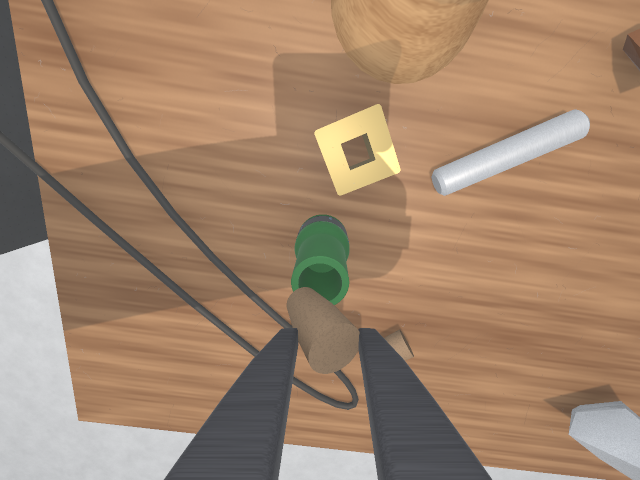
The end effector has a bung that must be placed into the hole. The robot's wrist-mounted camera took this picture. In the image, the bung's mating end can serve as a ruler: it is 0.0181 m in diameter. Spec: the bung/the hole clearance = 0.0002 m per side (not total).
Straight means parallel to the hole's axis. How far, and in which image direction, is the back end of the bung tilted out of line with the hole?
26° to the right

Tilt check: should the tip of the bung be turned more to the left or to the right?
right

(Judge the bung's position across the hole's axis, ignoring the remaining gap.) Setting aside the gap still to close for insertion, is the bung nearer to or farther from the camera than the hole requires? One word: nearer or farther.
farther

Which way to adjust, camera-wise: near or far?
Near.

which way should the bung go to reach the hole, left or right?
right

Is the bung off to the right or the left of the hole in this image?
The left

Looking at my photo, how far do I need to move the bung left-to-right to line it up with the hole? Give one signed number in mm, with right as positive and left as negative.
+6.6 mm
